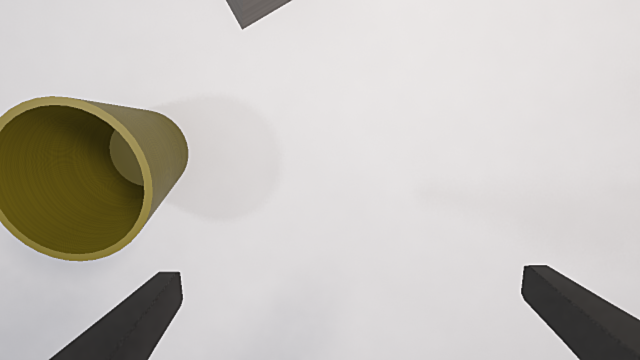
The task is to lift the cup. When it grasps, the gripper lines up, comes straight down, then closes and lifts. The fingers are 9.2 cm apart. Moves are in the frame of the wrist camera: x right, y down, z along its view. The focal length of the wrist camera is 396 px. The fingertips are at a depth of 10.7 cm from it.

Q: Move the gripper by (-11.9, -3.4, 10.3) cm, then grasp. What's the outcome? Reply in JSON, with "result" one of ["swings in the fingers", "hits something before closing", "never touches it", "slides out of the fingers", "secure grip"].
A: {"result": "secure grip"}
